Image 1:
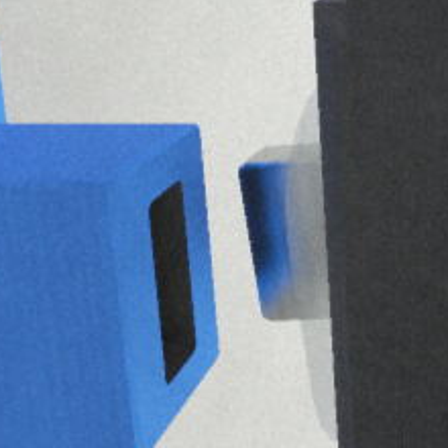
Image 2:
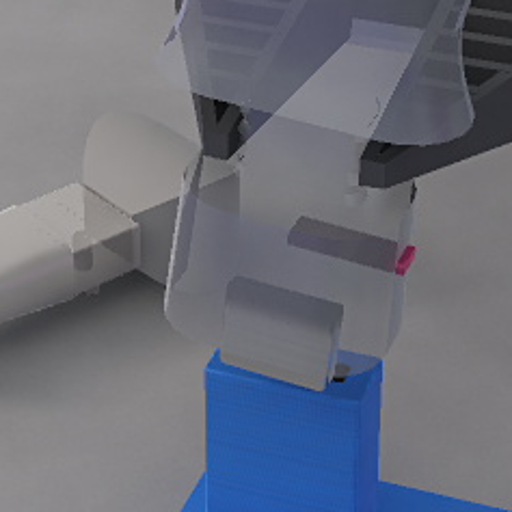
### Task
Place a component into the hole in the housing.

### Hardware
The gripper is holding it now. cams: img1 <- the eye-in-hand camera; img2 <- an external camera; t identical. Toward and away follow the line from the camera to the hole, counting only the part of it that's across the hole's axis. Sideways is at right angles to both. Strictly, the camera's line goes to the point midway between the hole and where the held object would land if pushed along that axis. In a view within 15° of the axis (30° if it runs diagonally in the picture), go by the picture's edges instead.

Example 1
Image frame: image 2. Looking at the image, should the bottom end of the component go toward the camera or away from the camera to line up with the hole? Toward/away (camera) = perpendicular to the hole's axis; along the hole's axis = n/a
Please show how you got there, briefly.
Image 2: leading end at [275, 369], hole at [293, 363]
Image 1: leading end at [261, 233], hole at [173, 281]
Let g be the gap along the axis, d the offset away from image 2's camera, and s the offset to the right in image 2
s ≈ -3.1 mm
In image 2 it looks -1.3 mm out along the axis: 0.81 g + 0.58 d = -1.3
In image 1 it looks 7.9 mm out along the axis: 0.88 g - 0.29 d - 0.38 s = 7.9
Solving: g = 4.7 mm, d = -8.8 mm
Answer: Away

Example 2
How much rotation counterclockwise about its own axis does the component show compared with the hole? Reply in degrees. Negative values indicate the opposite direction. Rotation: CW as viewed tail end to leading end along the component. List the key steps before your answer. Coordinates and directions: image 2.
Across its leading end, its midline runs from [225, 354] to [327, 384]
Matched to the hole, that would run from [225, 354] to [327, 384]
So it's rolled about 0°
Answer: 0

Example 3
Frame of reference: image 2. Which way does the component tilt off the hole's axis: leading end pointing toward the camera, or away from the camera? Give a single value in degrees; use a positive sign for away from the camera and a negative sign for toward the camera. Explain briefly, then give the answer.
Leading end at [275, 369]
50 mm back along its center line: [308, 121]
If it were straight, that would be at [278, 123]
The difference has a component of 2.7 px away from the camera
At about 2.97 px/mm, that's 2.7 / 2.97 = 0.9 mm
Its tail end leans asin(0.9 / 50) = 1° that way, so its leading end points toward the camera
Answer: -1

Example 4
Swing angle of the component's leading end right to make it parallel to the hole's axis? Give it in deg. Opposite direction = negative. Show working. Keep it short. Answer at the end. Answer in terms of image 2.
Leading end at [275, 369]
50 mm back along its center line: [308, 121]
If it were straight, that would be at [278, 123]
The difference has a component of 29.1 px right
At about 6.08 px/mm, that's 29.1 / 6.08 = 4.8 mm
Its tail end leans asin(4.8 / 50) = 6° that way, so its leading end points left
Answer: 6

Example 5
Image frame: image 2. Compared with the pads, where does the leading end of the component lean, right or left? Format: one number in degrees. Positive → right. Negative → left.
-5
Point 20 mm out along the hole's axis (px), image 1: [365, 280]
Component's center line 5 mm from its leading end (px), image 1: [302, 231]
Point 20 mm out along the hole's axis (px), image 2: [295, 270]
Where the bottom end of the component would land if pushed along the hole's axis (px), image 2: [275, 391]
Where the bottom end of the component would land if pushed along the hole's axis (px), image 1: [220, 233]
